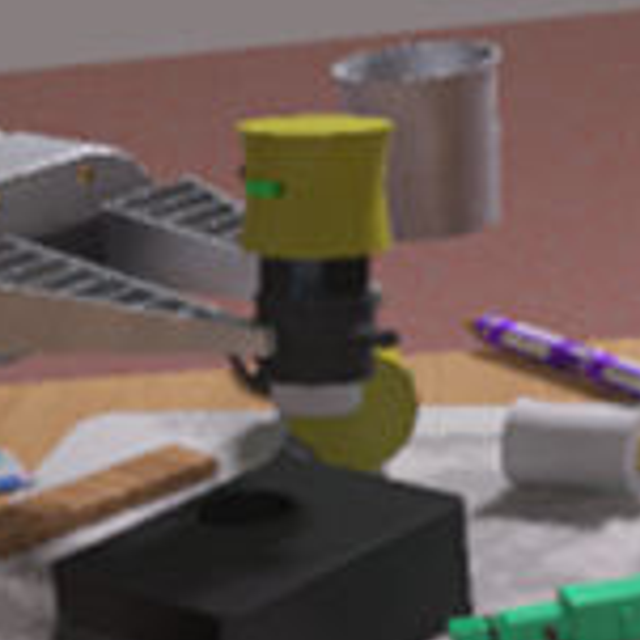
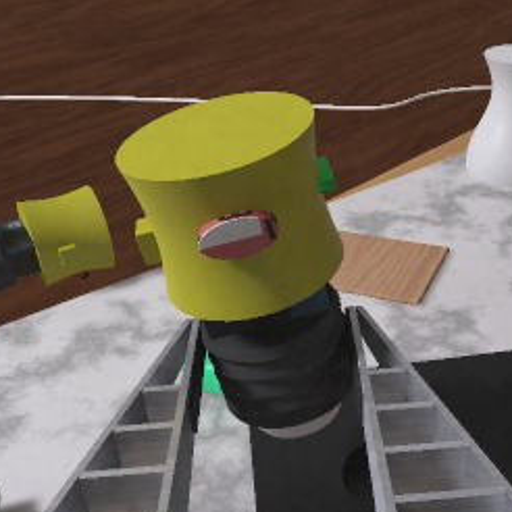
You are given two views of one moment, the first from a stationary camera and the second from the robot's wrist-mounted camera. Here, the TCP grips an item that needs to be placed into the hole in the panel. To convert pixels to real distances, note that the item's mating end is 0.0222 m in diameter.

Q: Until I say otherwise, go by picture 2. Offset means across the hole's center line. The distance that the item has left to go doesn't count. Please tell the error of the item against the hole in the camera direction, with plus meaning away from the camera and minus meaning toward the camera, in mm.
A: +2.5 mm

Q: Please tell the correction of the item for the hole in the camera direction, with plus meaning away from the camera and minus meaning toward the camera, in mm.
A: -2.5 mm

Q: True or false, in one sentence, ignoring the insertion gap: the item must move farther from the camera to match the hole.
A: False, it must not move farther from the camera.

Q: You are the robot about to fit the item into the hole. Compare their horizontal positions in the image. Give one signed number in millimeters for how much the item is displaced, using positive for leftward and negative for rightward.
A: +22.4 mm

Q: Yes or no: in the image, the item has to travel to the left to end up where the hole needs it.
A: No

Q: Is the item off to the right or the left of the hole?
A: It's off to the left.

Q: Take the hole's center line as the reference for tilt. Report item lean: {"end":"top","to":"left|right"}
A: {"end":"top","to":"left"}

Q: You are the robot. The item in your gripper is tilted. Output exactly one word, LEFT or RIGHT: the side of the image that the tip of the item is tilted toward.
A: RIGHT

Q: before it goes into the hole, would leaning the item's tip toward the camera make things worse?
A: no

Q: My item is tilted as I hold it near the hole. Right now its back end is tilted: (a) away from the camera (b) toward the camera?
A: b
